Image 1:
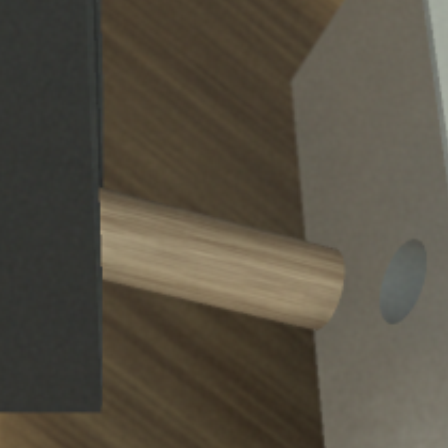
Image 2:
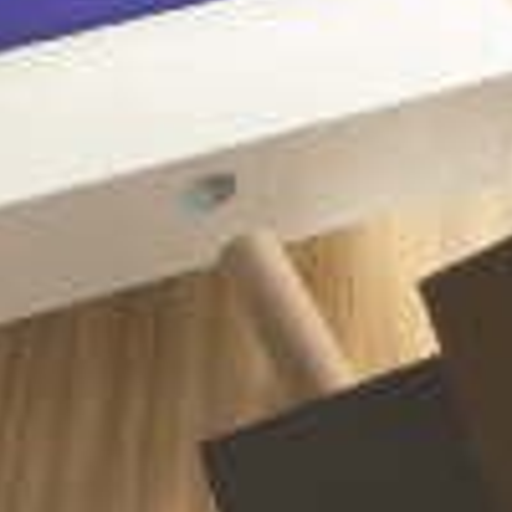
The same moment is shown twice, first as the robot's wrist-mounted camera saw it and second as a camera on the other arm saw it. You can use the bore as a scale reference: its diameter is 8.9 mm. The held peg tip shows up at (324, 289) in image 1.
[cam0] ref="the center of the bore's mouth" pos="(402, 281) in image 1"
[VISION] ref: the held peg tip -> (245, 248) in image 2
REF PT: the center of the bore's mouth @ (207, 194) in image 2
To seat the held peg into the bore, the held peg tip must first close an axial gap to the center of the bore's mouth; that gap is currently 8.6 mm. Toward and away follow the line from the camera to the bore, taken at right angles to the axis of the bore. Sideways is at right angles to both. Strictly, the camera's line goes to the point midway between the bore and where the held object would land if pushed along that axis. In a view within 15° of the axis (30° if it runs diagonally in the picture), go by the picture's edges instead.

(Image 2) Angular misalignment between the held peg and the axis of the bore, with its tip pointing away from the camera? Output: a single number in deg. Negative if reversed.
-2.2
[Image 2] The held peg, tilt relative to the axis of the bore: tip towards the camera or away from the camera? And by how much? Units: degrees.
2.2° towards
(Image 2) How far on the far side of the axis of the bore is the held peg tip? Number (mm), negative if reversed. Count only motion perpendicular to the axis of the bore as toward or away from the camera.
2.8
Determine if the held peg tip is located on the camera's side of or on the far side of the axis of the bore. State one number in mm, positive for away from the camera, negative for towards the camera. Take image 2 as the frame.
2.8
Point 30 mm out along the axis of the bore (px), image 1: (148, 206)
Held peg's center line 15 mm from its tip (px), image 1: (195, 257)
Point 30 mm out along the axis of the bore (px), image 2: (310, 372)
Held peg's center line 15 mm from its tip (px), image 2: (296, 339)
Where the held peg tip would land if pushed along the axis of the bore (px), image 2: (218, 201)
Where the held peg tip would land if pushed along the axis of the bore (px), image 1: (393, 309)
